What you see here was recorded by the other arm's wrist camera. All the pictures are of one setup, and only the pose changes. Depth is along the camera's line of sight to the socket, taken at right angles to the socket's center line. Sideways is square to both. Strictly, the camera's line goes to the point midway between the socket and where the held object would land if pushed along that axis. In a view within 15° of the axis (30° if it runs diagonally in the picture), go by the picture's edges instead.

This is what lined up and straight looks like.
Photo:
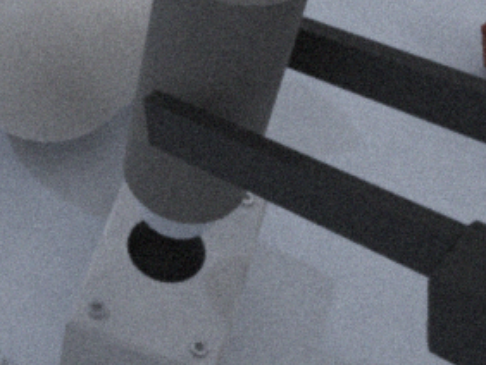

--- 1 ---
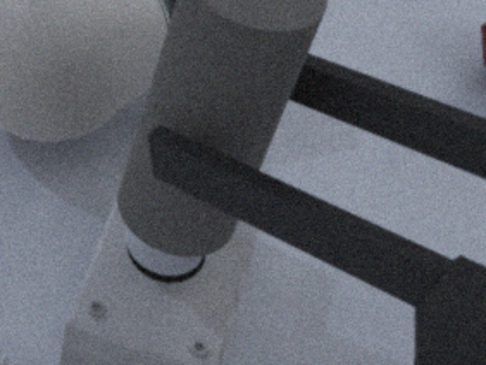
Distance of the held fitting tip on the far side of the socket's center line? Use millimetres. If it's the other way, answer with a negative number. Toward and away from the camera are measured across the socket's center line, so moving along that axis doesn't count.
-2
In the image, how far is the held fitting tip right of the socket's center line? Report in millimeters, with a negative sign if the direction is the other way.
-1
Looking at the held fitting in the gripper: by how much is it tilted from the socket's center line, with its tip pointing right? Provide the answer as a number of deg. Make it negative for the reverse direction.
-4
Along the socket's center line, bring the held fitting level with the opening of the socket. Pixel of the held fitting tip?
(161, 253)

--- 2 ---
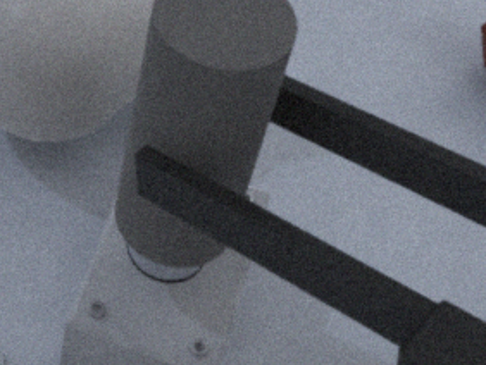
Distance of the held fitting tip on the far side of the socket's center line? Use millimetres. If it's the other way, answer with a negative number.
0
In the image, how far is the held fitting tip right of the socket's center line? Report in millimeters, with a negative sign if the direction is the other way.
0
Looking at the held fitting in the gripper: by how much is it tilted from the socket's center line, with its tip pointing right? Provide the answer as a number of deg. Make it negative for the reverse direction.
0
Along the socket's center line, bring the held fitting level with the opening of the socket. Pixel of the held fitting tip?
(165, 248)

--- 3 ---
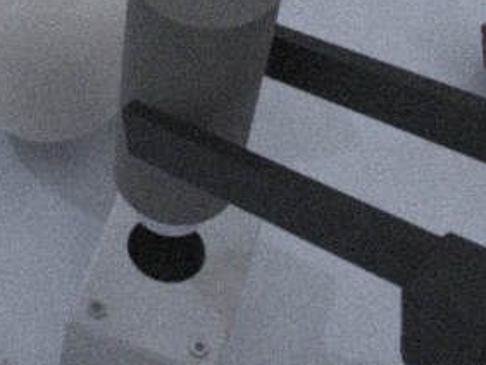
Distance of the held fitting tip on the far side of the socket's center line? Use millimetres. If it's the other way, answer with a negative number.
1
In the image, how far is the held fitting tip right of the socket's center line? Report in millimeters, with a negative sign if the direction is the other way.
-2
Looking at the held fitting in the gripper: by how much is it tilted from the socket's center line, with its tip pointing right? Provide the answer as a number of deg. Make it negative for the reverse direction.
2
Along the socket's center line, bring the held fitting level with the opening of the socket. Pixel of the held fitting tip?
(160, 242)

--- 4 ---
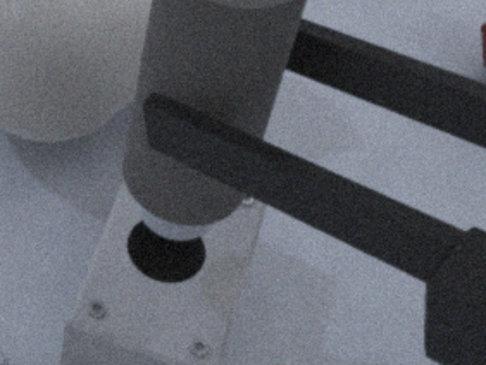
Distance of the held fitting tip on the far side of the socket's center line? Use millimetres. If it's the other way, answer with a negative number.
0
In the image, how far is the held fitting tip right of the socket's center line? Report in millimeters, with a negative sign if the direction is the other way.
0
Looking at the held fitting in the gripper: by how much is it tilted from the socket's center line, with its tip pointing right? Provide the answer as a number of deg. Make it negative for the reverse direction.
0
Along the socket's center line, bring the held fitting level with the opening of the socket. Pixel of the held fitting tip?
(166, 248)

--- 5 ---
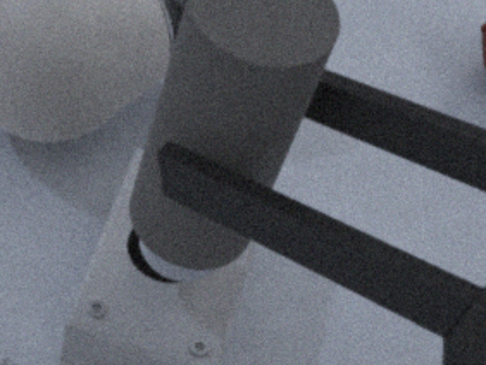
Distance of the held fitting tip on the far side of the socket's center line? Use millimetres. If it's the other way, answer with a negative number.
-5
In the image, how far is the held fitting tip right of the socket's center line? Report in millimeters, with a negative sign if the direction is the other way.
3
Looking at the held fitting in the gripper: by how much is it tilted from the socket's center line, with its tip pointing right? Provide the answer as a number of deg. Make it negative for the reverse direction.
-3
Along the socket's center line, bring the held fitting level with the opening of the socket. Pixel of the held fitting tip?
(173, 270)

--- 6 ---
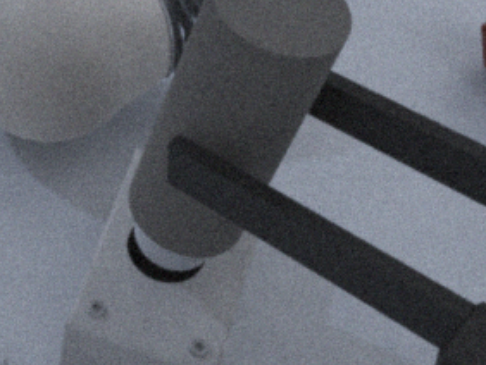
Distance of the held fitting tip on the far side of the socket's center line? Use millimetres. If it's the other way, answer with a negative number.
2
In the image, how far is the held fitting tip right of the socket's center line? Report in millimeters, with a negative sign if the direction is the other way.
1
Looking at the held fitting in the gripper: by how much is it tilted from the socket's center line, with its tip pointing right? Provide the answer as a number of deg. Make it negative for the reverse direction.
-6
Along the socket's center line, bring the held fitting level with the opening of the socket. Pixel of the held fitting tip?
(170, 244)

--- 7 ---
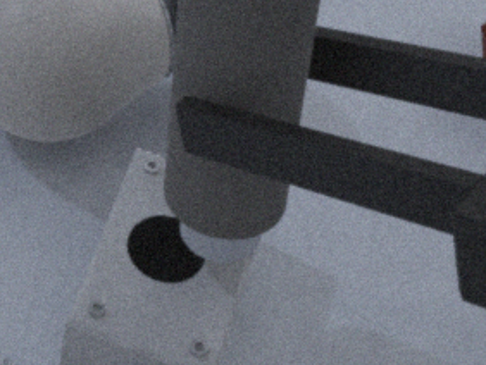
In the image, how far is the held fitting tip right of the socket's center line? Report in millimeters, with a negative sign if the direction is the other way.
11
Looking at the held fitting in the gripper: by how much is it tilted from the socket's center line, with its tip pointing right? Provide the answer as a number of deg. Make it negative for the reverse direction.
6
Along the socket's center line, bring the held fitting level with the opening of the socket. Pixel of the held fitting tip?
(214, 250)
